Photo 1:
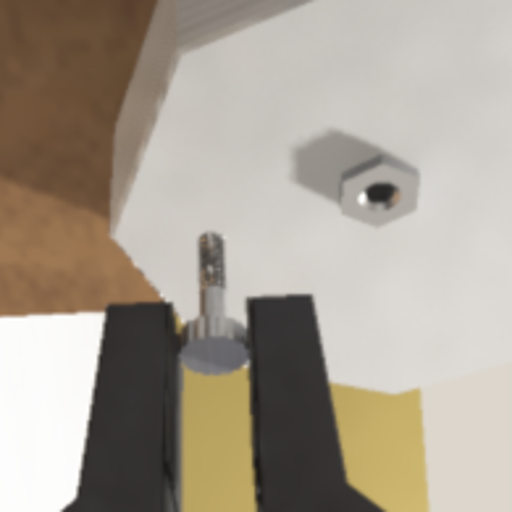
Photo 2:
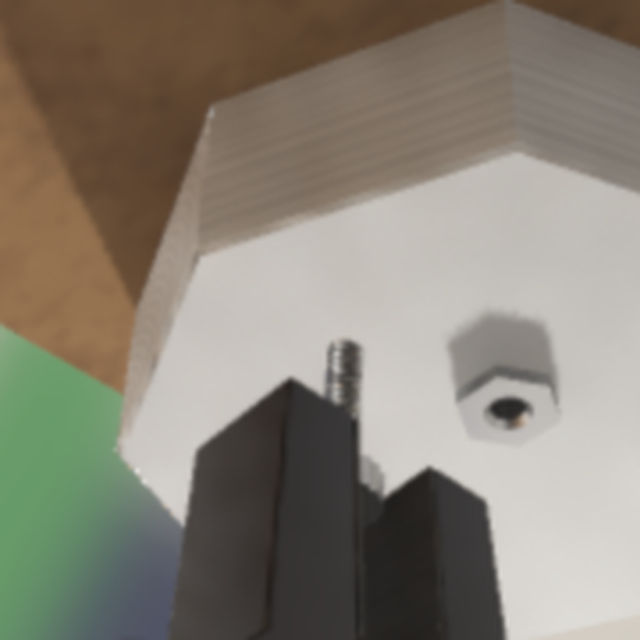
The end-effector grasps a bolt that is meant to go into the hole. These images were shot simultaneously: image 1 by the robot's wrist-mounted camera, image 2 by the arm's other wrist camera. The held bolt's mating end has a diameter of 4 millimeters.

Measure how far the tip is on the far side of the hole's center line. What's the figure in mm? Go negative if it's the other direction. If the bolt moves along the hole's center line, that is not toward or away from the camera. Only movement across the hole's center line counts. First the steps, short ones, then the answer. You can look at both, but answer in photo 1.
Photo 1: tip at (211, 239), hole at (380, 196)
Photo 2: tip at (346, 350), hole at (508, 413)
Let g be the gap along the axis, d the offset away from photo 1's camera, and s the offset to the right in photo 1
s ≈ -25.0 mm
In photo 1 it looks 2.1 mm out along the axis: 0.71 g + 0.7 d + 0.08 s = 2.1
In photo 2 it looks -16.8 mm across the axis (right is positive): -0.74 d + 0.67 s = -16.8
Solving: g = 5.7 mm, d = 0.1 mm
Answer: 0.1

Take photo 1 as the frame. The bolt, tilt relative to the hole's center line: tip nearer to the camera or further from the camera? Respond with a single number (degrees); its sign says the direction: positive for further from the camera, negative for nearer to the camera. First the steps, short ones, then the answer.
If it were straight, the bolt would be seen about 47° from end-on
It's seen about 50° from end-on
Its back end leans 50 - 47 = 3° further from the camera, so its tip points nearer to the camera
Answer: -3

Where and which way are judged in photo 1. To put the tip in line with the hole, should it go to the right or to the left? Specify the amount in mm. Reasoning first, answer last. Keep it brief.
Tip at (211, 239), hole at (380, 196)
Gap along the axis ≈ 5.6 mm
Pushed straight in, it lands at (211, 212)
Its miss has a component of 169.8 px to the left
Scale that way ≈ 6.79 px/mm
Offset = 169.8 / 6.79 = 25.0 mm
Answer: 25.0 mm right
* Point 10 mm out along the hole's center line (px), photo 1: (387, 247)
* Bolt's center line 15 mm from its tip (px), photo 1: (213, 323)
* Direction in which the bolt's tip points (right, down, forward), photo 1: [-0.05, -0.84, 0.55]
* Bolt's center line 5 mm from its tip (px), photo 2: (343, 386)
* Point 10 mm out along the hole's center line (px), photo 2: (513, 479)
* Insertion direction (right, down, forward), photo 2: [-0.02, -0.80, 0.60]
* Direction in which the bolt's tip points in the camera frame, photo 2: [0.02, -0.82, 0.57]
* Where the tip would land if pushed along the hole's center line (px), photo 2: (346, 313)

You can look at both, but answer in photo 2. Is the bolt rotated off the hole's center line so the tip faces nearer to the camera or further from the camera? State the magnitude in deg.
2° nearer
